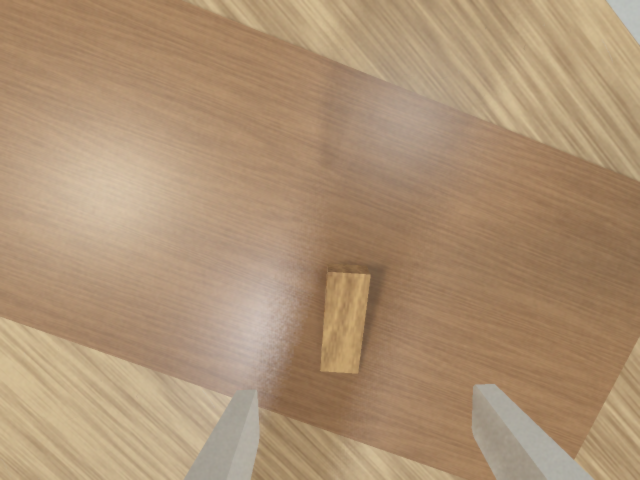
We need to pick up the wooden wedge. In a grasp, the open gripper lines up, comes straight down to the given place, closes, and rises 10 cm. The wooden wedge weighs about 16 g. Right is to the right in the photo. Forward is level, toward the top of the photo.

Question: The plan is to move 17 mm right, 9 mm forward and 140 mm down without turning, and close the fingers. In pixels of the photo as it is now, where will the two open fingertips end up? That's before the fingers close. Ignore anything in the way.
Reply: [320, 269] and [420, 266]

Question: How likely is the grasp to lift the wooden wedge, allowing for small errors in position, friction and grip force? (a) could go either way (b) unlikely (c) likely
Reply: b

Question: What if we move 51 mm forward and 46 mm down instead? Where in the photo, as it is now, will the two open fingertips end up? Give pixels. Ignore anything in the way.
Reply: [273, 217] and [437, 212]

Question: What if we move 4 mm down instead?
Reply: [260, 402] and [467, 397]

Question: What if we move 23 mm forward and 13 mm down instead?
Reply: [263, 318] and [461, 313]
